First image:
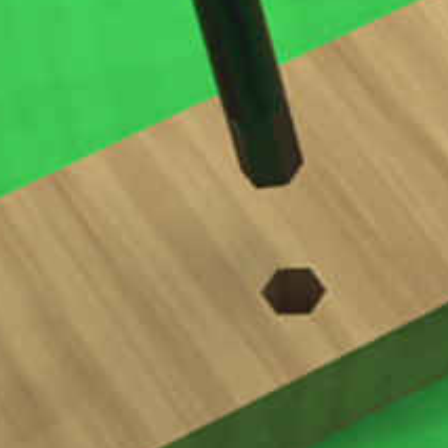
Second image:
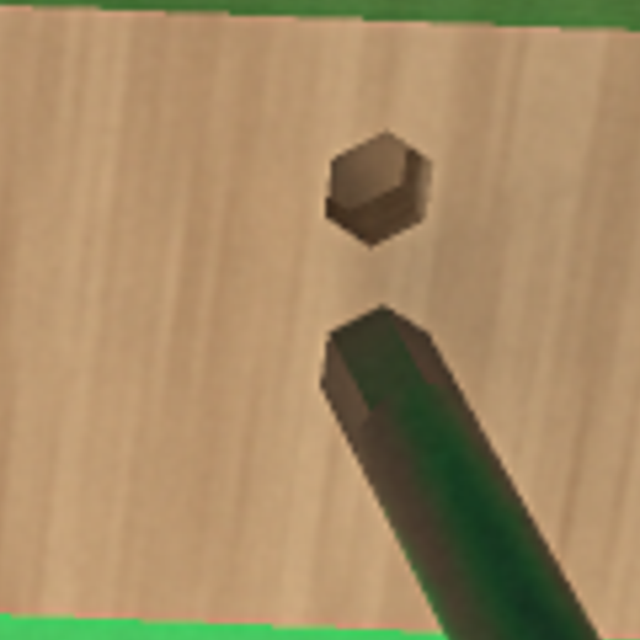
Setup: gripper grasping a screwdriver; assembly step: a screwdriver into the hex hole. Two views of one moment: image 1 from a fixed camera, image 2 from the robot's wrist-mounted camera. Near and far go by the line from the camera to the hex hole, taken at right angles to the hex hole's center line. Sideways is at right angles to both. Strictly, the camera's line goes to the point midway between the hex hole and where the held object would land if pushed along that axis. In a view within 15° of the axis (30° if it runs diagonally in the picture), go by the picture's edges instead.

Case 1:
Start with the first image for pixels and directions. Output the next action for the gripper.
Tilt the screwdriver's rear end 8° right and 5° towards the camera, pivoting on its tip. Shift the screwdriver 0.1 cm right and 0.6 cm towards the camera. Then push it straight in.
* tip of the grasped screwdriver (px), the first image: (273, 169)
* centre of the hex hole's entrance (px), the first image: (293, 291)
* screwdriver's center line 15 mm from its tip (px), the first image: (243, 63)
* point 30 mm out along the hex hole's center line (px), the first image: (279, 96)
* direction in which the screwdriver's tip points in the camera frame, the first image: [0.16, 0.75, 0.64]
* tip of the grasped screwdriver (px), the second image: (372, 355)
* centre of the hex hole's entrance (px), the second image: (378, 189)
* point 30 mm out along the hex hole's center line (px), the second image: (482, 355)
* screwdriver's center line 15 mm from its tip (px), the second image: (440, 484)
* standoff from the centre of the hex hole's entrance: 1.2 cm
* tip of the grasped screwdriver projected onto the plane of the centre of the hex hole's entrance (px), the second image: (335, 290)
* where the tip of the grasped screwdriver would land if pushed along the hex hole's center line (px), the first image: (278, 244)
